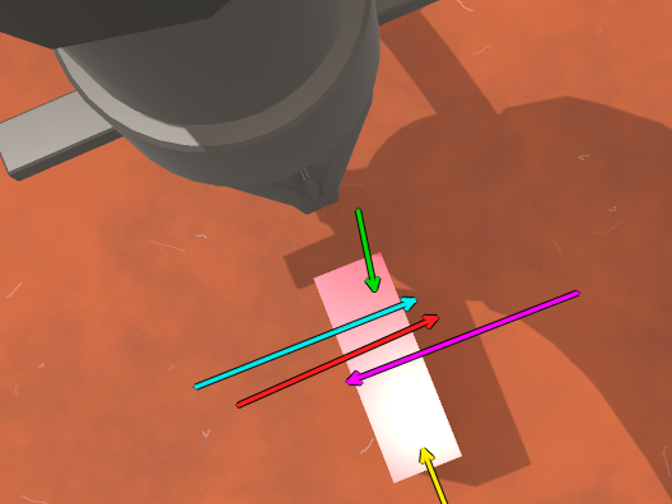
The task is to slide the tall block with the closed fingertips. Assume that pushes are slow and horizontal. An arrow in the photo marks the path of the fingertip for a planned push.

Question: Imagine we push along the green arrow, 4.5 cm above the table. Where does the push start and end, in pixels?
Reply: From (358, 210) to (374, 289)

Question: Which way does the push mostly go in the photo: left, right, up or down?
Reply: down

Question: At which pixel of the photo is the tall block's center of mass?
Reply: (393, 373)

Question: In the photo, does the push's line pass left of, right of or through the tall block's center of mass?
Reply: Through it

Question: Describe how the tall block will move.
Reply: It slides along with almost no turn.
